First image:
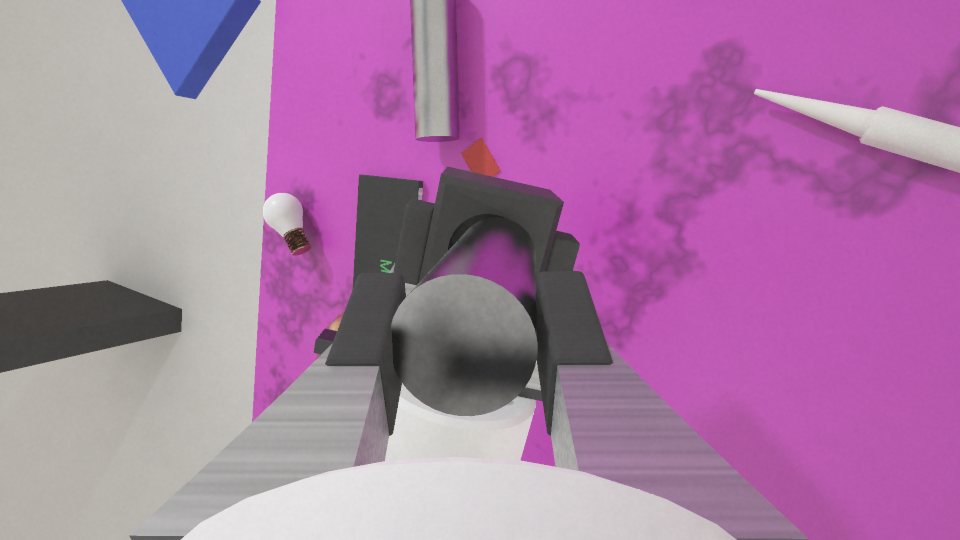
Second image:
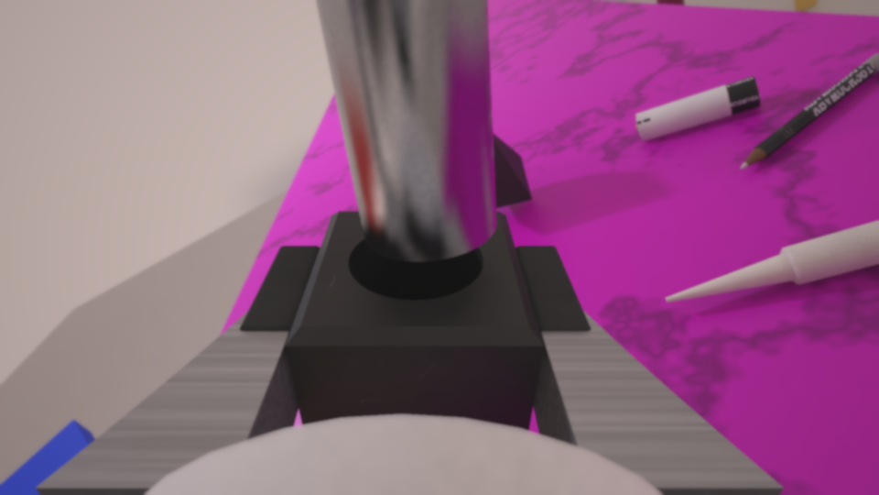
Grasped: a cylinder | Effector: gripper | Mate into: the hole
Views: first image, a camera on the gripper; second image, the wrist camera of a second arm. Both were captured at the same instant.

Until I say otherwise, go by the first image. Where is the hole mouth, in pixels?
(487, 253)
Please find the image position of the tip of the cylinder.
(496, 256)
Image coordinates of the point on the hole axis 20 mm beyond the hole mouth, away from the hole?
(488, 269)
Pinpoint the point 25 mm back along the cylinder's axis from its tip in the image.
(489, 274)
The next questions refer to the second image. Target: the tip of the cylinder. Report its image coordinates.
(429, 225)
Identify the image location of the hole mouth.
(416, 258)
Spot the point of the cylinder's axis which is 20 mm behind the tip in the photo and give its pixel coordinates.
(416, 118)
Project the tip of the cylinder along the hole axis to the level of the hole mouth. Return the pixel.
(429, 255)
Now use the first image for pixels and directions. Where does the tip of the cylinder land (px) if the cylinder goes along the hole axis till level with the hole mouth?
(495, 251)
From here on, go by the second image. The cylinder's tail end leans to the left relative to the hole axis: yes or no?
Yes
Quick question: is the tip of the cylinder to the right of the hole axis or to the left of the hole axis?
Right
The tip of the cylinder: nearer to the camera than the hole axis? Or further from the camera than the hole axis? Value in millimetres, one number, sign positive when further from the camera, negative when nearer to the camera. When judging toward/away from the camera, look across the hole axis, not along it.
1.0
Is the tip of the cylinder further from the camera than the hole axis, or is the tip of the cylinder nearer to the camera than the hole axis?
Further
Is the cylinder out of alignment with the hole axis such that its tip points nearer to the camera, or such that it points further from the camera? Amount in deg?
2° nearer
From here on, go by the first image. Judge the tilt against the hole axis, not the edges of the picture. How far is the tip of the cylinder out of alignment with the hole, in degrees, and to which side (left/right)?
6 degrees, right
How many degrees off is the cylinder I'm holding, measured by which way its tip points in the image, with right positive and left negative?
6°
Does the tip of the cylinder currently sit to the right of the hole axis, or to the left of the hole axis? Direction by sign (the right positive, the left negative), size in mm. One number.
2.8
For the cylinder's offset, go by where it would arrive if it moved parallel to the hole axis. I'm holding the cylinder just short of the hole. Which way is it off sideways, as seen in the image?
Right.
